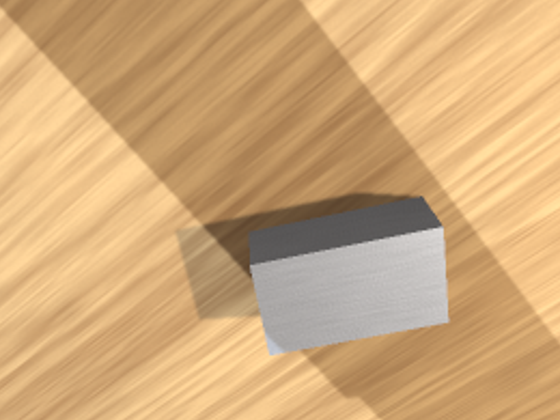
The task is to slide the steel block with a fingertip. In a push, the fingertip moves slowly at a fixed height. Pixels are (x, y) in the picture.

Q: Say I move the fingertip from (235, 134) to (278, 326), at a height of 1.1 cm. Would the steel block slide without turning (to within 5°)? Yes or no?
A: No
